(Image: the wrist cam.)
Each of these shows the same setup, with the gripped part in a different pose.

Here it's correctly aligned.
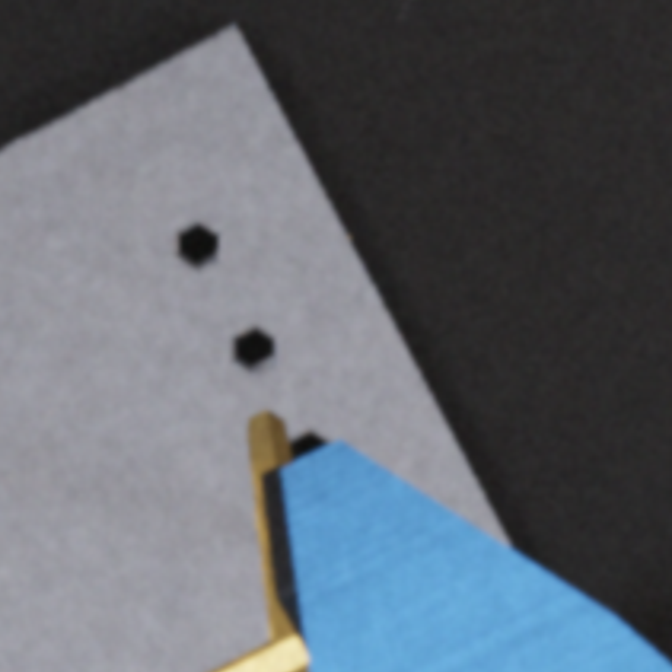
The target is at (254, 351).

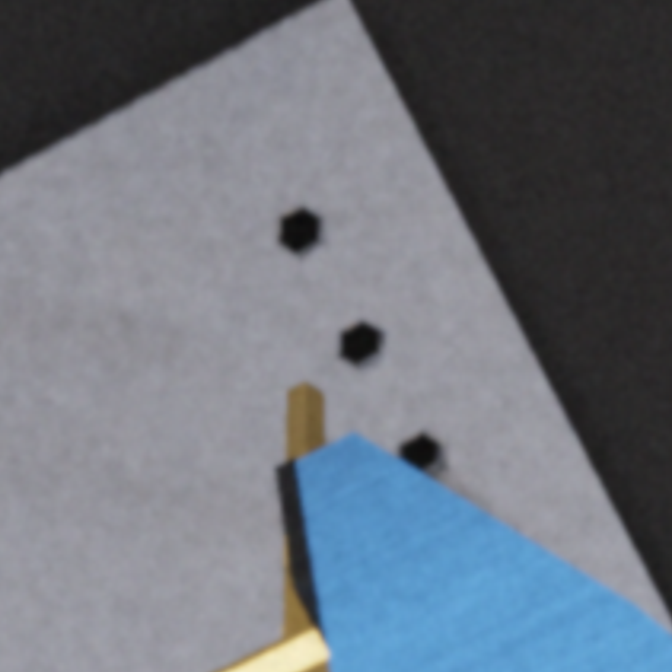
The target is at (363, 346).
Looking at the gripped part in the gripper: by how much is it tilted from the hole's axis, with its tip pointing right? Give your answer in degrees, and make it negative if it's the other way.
6
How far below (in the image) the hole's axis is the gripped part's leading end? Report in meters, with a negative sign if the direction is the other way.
0.002
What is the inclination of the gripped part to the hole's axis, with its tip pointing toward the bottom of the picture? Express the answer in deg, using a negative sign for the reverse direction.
-4
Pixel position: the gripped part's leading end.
(304, 400)

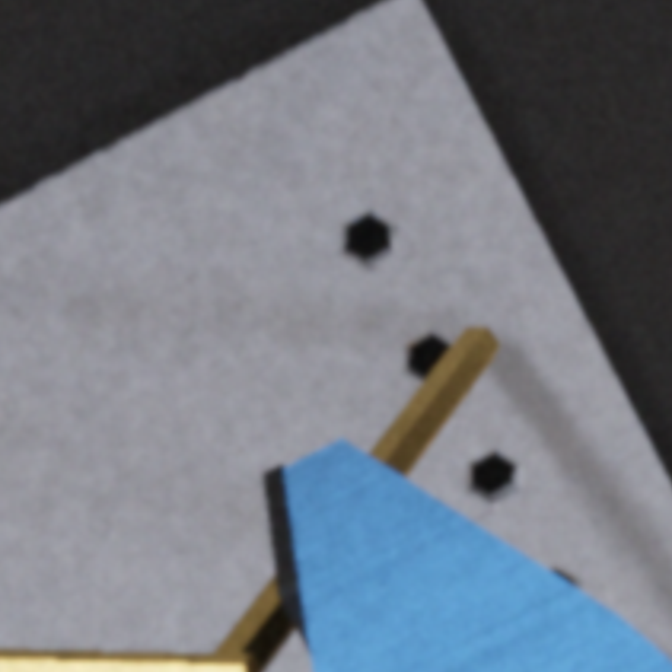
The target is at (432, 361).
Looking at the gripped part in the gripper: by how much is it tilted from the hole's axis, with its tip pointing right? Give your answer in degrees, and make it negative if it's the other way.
19
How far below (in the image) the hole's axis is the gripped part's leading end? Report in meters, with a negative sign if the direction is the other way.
-0.002
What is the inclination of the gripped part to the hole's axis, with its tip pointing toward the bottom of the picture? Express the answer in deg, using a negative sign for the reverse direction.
-9
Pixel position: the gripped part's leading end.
(480, 343)

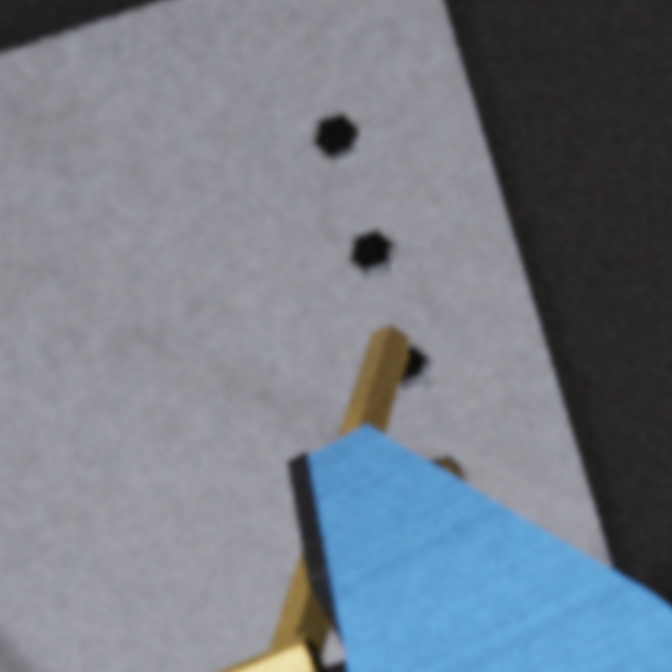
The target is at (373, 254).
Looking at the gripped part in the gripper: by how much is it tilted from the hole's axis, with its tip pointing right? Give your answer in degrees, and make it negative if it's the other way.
11
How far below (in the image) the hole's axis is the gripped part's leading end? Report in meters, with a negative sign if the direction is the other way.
0.002
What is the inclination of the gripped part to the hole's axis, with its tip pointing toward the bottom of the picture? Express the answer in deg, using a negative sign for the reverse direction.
-7
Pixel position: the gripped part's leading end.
(389, 343)

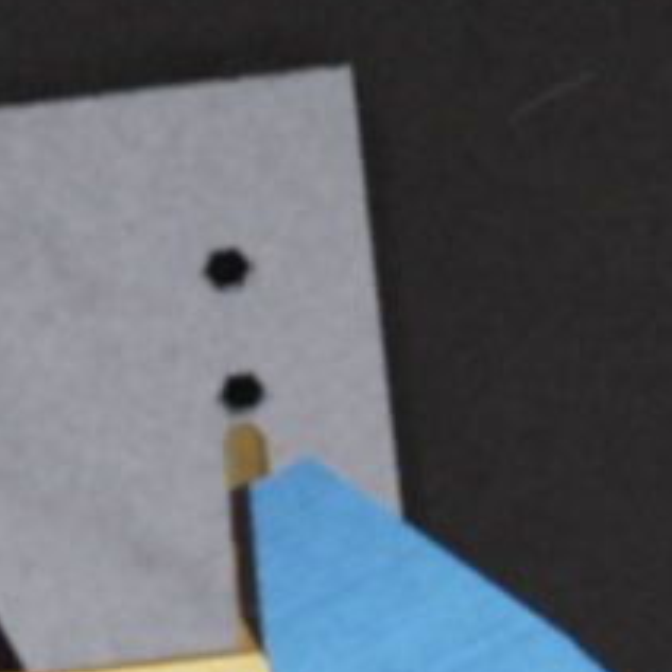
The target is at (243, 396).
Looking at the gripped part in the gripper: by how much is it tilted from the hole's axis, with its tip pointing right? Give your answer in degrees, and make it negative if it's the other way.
0
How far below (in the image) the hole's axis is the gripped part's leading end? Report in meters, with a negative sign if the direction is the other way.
0.000
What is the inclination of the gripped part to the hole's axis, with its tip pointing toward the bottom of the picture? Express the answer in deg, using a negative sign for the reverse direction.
0
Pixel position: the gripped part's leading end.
(244, 439)

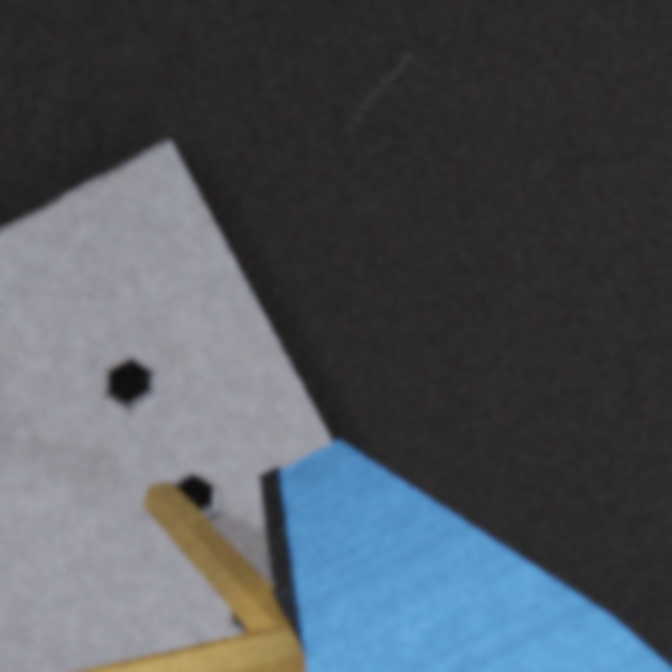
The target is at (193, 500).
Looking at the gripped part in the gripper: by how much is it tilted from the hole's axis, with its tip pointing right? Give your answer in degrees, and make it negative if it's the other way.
-5
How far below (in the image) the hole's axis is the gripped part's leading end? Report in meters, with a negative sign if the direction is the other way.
-0.001
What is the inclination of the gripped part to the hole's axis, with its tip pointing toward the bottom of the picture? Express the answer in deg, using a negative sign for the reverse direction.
4
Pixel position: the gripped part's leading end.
(162, 500)

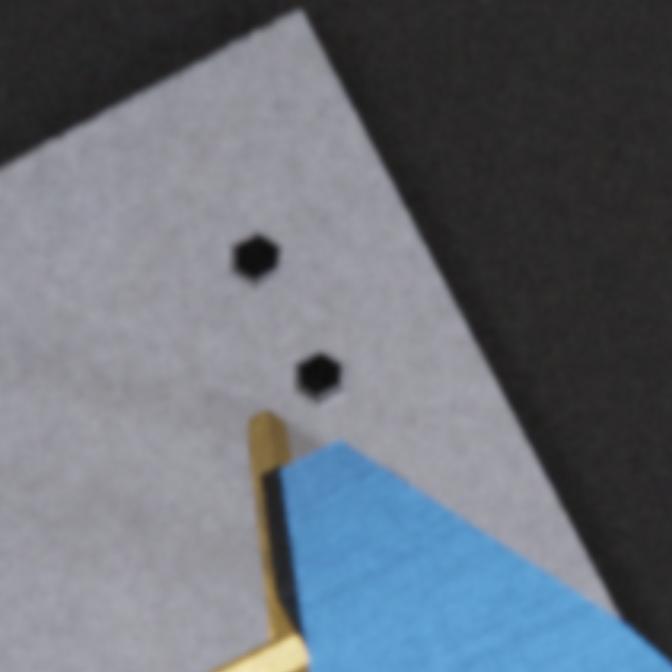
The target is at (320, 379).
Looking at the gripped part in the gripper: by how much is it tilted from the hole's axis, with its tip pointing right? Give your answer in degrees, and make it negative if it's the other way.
0
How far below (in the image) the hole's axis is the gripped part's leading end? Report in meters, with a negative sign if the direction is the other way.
0.004
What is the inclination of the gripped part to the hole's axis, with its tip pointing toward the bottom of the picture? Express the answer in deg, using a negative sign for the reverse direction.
0
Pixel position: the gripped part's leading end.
(265, 429)

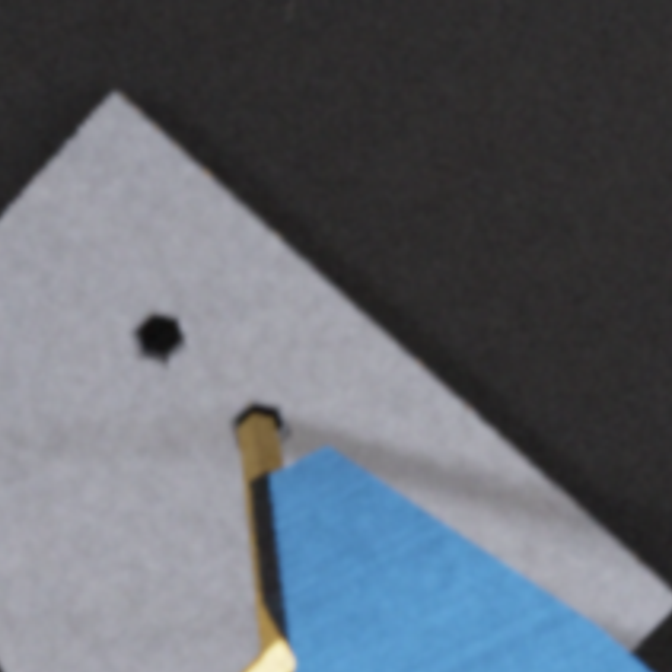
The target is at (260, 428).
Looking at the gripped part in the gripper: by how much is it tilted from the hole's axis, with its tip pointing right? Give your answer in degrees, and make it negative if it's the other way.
0
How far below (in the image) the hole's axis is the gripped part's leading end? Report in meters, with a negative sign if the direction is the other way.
0.000
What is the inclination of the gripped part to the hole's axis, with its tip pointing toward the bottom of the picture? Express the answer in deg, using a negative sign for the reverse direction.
0
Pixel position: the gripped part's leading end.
(258, 433)
